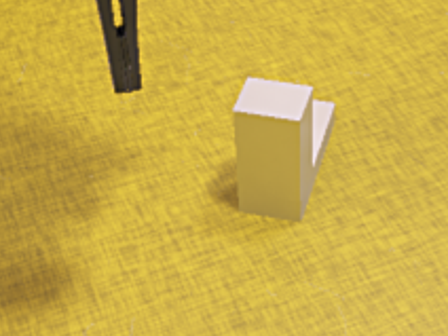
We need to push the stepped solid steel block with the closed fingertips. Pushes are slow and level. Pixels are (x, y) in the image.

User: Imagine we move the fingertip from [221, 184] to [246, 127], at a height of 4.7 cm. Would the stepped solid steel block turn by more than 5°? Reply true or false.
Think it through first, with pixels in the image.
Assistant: In the image, it goes mostly up.
The center of mass is at [281, 147]. Projected to the push's height, it's at [280, 114].
The push's line passes left of the center of mass.
Pushing up, left of the center of mass, turns it clockwise.
Answer: true
